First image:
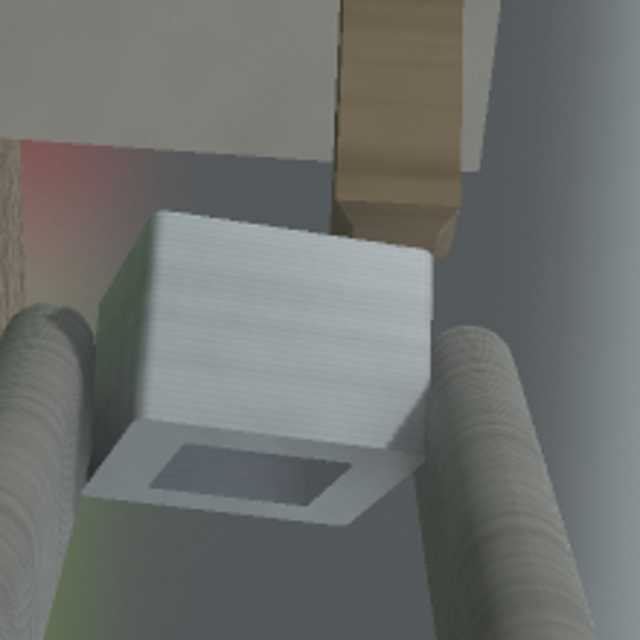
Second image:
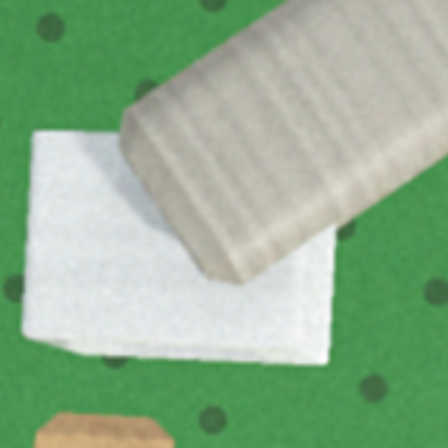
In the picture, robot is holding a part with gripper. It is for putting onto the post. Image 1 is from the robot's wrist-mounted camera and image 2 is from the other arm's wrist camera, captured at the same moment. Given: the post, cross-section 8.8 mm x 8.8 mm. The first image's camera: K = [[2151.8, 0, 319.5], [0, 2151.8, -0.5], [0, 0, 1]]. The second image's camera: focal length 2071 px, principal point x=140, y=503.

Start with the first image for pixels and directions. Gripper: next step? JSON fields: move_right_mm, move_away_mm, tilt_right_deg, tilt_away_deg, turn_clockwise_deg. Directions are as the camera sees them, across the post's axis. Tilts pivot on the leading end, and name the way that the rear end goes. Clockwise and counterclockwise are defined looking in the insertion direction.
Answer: {"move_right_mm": 9.2, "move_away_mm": 5.8, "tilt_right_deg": 0, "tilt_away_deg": 0, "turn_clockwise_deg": -14}
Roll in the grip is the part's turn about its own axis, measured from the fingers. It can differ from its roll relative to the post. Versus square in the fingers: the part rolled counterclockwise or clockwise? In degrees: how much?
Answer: 14° clockwise
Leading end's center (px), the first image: x=260, y=277
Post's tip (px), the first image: x=393, y=245
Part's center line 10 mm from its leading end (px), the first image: x=251, y=420
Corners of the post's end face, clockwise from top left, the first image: x=353, y=227, x=438, y=231, x=431, y=262, x=348, y=258
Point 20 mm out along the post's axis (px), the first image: x=385, y=523
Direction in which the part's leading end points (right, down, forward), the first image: [0.04, -0.88, 0.47]
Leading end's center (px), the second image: x=181, y=351
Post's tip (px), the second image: x=104, y=416
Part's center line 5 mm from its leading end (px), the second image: x=185, y=280
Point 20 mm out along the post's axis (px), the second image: x=120, y=113
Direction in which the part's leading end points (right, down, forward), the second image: [-0.05, 1.00, 0.02]
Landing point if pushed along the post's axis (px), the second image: x=177, y=423
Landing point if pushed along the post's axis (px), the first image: x=264, y=208
